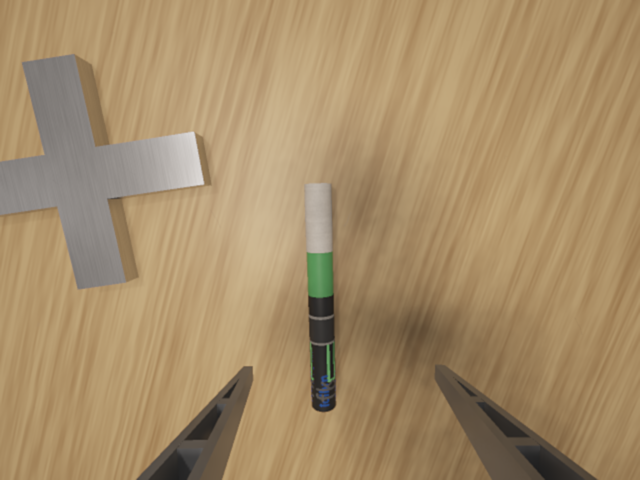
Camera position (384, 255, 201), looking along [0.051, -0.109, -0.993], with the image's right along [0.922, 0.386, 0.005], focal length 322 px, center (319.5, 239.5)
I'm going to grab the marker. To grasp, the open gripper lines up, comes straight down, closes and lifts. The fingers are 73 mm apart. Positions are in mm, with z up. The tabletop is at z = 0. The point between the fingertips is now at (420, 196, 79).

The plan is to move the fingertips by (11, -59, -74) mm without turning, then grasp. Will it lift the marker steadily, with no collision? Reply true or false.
true

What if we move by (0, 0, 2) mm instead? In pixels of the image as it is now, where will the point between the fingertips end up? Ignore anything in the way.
(344, 374)

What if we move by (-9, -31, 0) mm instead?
(295, 430)

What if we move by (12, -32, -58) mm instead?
(334, 374)
